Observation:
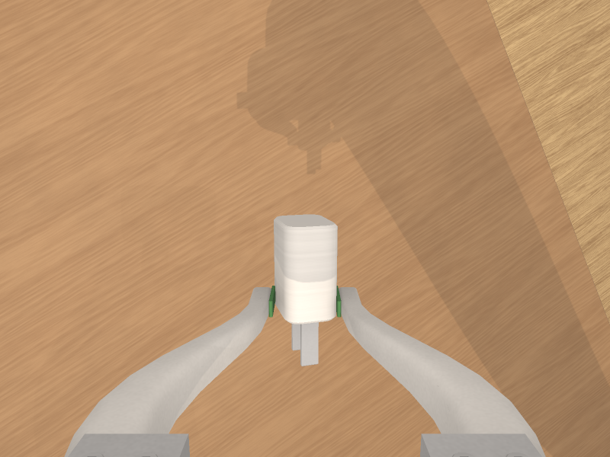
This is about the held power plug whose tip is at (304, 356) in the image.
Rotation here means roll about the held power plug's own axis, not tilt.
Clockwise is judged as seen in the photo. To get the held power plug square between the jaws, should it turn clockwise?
yes

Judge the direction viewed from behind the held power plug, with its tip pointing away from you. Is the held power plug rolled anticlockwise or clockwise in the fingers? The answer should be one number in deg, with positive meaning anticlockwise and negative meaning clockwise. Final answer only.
16

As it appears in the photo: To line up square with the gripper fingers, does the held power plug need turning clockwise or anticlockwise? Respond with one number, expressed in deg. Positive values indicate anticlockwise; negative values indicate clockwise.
-16

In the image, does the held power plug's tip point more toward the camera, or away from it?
away
